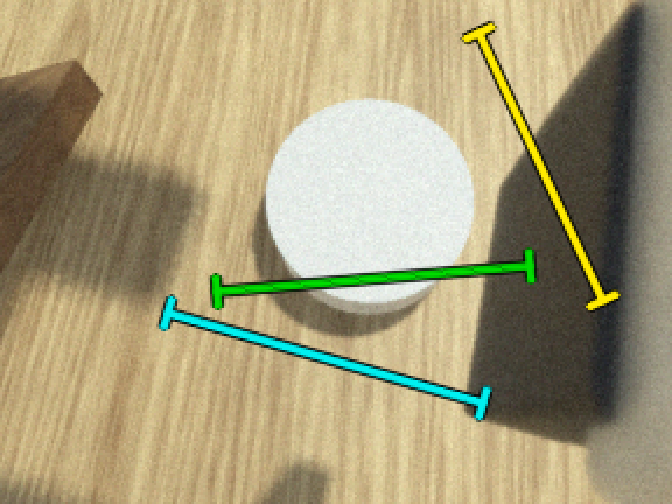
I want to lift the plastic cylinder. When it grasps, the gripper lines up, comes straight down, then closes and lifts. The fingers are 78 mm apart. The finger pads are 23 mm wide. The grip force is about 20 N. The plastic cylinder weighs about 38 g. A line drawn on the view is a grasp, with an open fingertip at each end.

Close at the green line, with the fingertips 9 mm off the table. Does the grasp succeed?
Yes.
